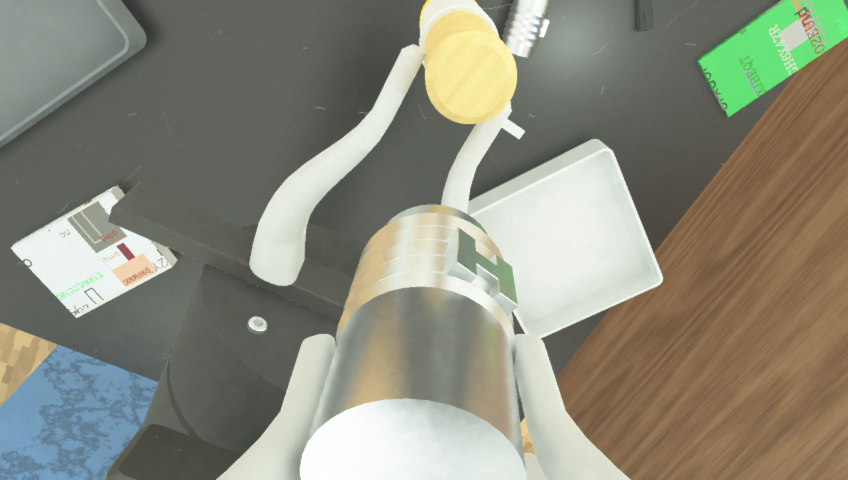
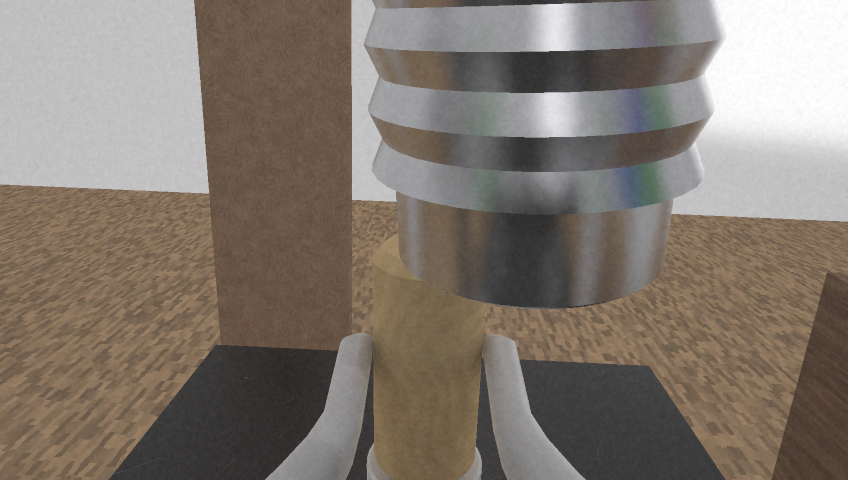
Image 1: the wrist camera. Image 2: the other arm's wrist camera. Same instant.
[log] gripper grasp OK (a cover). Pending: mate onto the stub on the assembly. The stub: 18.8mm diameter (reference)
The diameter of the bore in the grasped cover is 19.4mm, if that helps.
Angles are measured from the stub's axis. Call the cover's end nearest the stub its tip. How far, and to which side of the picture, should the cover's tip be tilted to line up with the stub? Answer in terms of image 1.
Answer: 4° to the left
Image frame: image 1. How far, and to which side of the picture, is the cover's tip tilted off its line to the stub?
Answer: 4° to the right
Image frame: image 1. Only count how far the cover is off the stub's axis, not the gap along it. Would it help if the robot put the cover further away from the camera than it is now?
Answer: No
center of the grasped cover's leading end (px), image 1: (433,259)
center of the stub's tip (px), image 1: (471,81)
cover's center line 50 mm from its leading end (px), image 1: (416,445)
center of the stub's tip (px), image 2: (430,245)
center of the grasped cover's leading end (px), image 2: (526,247)
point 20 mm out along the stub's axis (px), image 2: (434,119)
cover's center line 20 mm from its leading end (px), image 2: (535,30)
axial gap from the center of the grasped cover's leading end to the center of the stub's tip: 13.1 mm
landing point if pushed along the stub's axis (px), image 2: (515,362)
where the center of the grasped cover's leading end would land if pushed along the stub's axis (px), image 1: (432,231)
